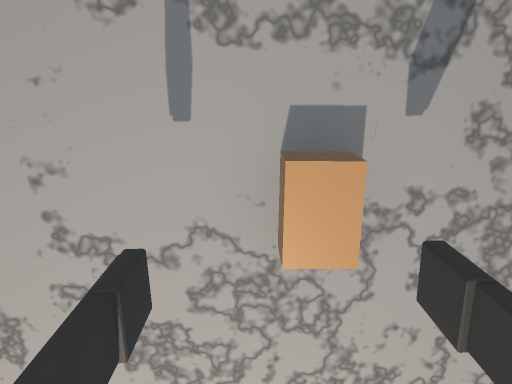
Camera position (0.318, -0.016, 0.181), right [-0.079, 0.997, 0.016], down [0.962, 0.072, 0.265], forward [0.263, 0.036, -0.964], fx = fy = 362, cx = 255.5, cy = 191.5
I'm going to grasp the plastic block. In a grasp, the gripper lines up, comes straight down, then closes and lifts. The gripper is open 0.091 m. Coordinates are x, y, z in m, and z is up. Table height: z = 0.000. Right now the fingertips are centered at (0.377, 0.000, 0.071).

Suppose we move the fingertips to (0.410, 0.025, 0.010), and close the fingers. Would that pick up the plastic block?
No.

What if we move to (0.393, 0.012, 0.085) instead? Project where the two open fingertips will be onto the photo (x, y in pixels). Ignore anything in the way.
(174, 349) and (465, 341)

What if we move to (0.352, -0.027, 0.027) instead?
(113, 174) and (323, 168)

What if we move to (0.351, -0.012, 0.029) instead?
(147, 174) and (359, 169)

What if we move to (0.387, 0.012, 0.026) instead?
(200, 253) and (395, 247)

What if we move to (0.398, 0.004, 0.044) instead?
(175, 293) and (389, 287)

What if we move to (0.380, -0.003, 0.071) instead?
(141, 287) and (408, 279)
